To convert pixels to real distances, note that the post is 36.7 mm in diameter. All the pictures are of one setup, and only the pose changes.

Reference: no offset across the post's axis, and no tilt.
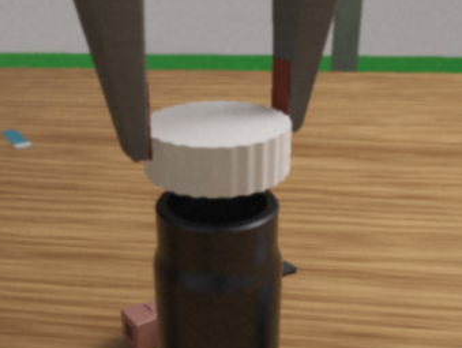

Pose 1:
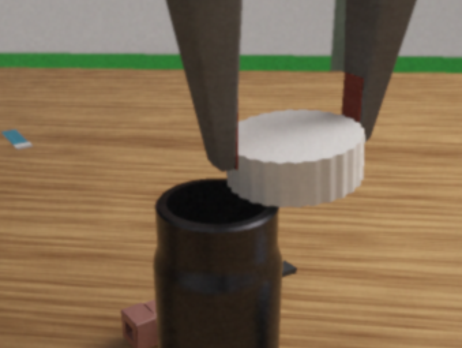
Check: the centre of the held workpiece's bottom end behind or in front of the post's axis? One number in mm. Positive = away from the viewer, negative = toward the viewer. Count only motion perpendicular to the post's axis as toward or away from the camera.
14
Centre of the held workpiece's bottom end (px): (293, 175)
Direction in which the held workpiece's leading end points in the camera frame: [0.10, 0.88, 0.47]

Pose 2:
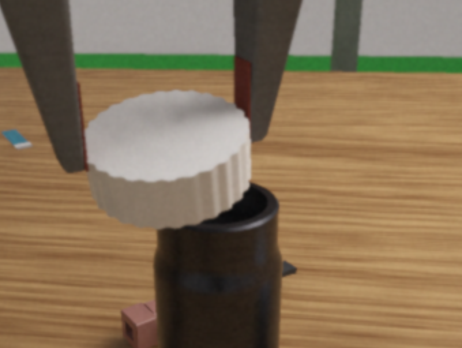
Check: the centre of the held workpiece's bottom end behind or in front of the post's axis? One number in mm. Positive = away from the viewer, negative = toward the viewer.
-18
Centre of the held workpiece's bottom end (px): (170, 176)
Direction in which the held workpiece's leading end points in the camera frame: [0.08, 0.78, 0.62]

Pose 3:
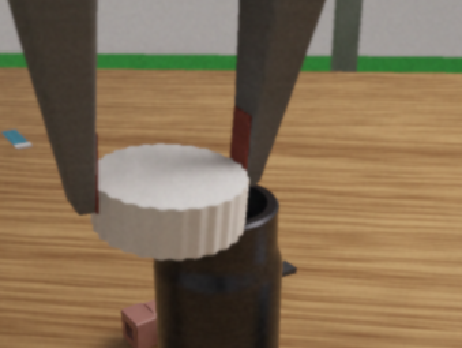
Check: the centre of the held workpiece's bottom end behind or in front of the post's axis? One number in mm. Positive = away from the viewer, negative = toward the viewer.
-15
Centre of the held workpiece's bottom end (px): (167, 219)
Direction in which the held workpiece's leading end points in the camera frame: [-0.06, 0.89, 0.45]

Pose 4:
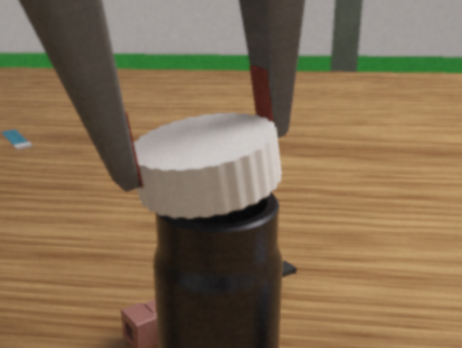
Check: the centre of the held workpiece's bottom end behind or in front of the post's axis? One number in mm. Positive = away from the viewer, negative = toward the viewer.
-1
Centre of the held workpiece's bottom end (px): (209, 183)
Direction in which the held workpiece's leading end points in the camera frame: [0.17, 0.88, 0.44]

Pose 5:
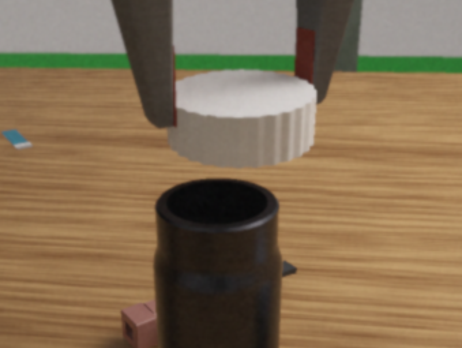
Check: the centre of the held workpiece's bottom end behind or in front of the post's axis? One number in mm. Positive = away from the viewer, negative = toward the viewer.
3
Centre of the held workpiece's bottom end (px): (240, 137)
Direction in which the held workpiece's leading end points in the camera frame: [0.03, 0.88, 0.47]

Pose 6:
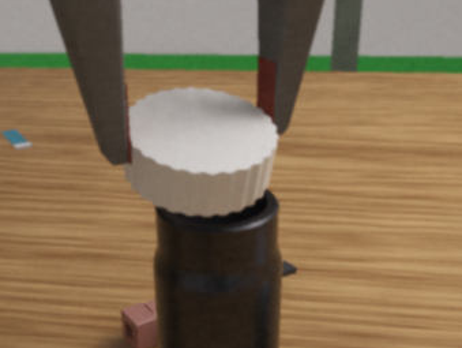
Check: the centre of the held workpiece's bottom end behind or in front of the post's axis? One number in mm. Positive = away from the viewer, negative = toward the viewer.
-3
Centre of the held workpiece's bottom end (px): (196, 167)
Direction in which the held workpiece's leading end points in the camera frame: [-0.09, 0.76, 0.64]
